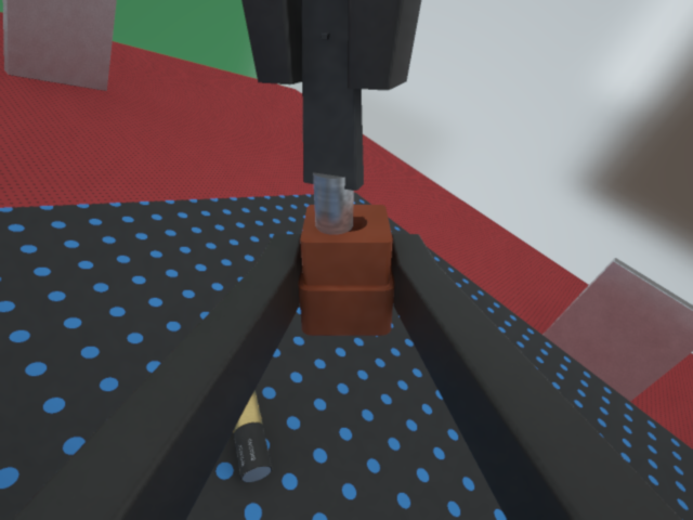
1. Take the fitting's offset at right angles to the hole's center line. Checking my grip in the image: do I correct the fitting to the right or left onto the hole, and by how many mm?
Right, 3.3 mm
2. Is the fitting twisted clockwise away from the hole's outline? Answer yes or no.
Yes
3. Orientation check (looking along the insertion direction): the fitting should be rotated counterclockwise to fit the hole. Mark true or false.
True
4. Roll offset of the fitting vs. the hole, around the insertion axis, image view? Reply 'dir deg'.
cw 22
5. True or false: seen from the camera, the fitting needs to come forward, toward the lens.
False
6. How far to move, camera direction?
2.9 mm away from the camera.
